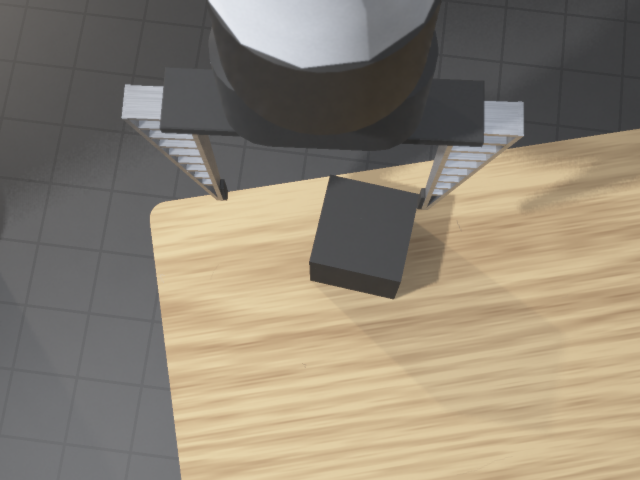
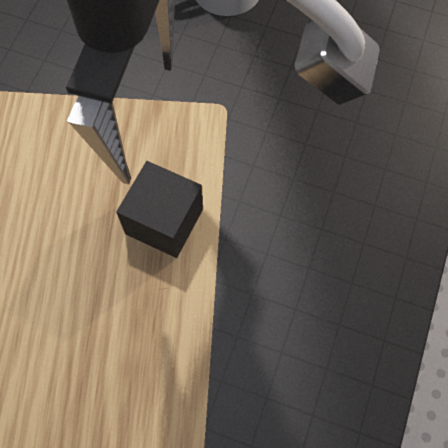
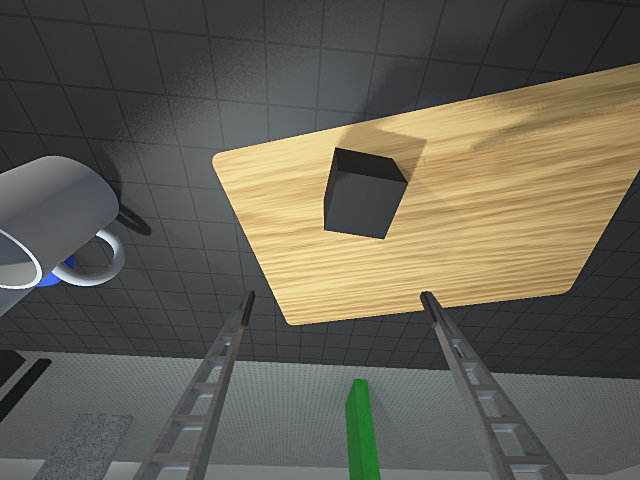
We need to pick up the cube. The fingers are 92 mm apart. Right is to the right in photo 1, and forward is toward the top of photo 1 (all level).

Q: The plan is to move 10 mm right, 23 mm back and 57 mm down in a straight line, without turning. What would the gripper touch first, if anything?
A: Nothing
